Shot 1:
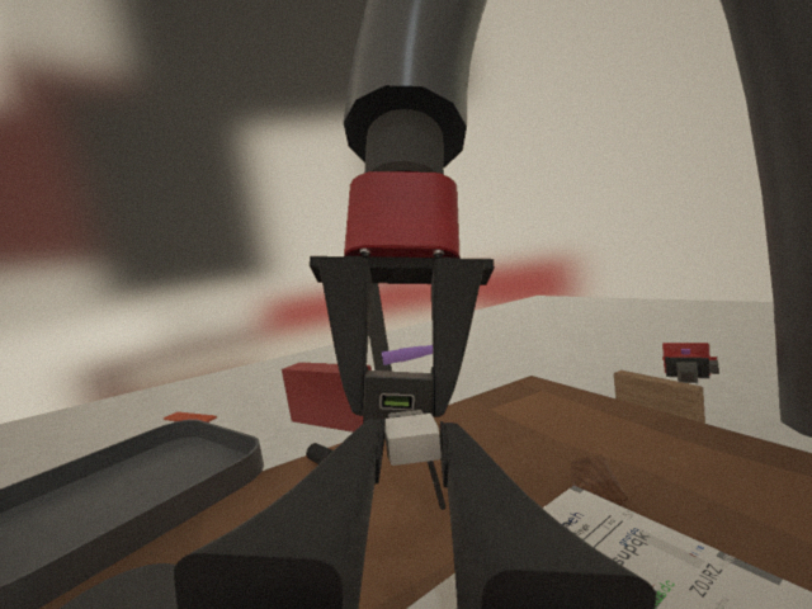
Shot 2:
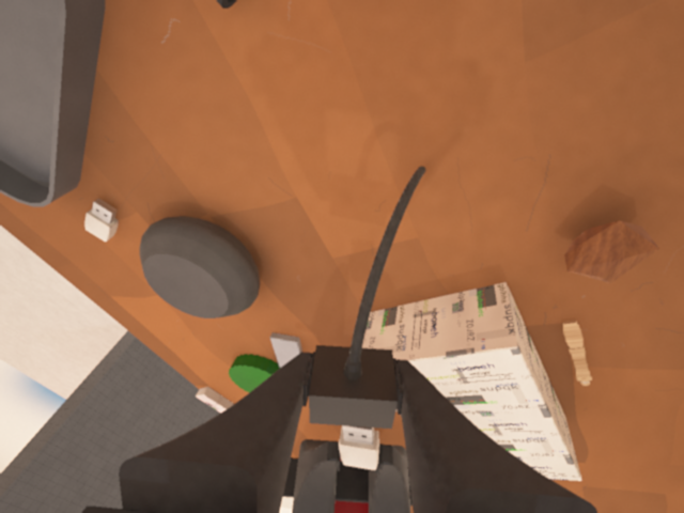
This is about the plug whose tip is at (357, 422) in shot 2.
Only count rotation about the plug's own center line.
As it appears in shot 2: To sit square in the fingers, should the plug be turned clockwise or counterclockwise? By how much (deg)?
8° counterclockwise
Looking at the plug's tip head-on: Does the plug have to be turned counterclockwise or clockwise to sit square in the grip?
counterclockwise
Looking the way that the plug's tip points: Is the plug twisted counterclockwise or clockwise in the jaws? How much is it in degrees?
8° counterclockwise
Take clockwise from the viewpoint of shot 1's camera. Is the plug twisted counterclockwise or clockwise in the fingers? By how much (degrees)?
8° counterclockwise
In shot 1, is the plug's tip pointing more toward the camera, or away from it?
away
